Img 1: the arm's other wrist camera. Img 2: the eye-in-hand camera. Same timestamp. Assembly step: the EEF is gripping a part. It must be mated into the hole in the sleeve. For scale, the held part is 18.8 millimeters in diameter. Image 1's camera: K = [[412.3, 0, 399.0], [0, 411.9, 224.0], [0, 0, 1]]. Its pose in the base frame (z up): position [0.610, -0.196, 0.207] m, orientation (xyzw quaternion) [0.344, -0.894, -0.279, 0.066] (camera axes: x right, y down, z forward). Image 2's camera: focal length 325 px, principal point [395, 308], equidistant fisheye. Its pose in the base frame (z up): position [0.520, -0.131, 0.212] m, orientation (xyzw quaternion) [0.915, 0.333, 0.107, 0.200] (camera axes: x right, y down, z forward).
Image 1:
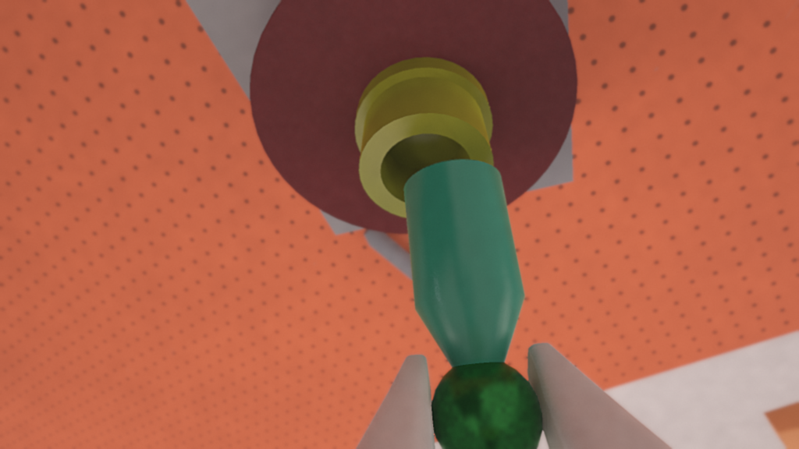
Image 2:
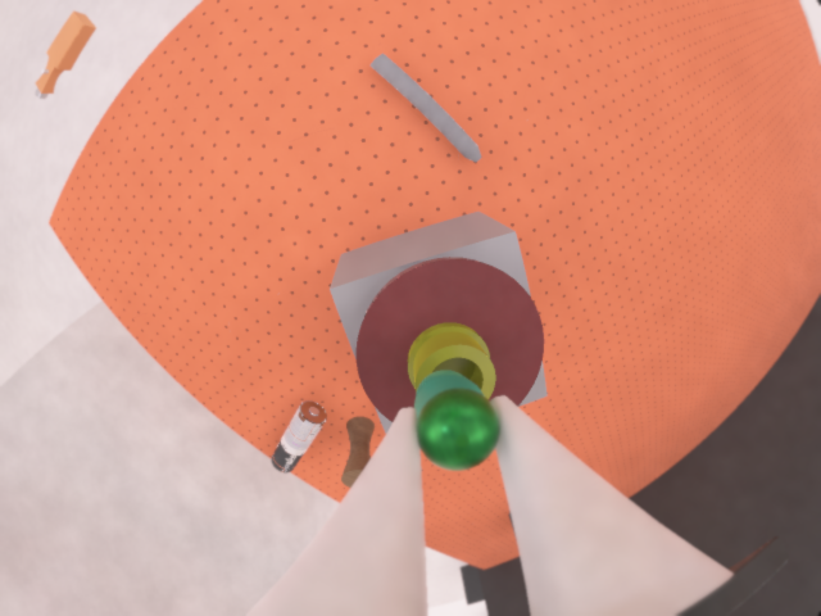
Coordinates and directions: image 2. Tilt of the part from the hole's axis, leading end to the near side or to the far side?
Far side

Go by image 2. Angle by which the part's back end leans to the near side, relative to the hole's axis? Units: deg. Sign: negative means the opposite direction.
21

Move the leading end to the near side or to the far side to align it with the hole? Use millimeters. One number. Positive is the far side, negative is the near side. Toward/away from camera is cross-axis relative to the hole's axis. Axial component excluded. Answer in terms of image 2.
-1

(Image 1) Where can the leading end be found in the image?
[451, 184]

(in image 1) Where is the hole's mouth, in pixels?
[425, 172]

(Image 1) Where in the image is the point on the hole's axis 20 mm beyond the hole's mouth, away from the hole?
[430, 243]

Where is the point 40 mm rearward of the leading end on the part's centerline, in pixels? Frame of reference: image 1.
[484, 408]

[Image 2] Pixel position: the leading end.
[444, 398]

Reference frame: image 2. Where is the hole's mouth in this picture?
[456, 383]

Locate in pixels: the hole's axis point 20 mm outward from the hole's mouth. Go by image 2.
[467, 414]

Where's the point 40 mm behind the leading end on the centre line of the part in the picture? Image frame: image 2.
[457, 428]

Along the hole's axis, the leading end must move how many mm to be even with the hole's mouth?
6 mm

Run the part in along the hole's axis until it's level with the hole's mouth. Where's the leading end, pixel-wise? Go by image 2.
[442, 389]

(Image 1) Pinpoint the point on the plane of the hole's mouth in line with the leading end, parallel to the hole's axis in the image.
[449, 164]
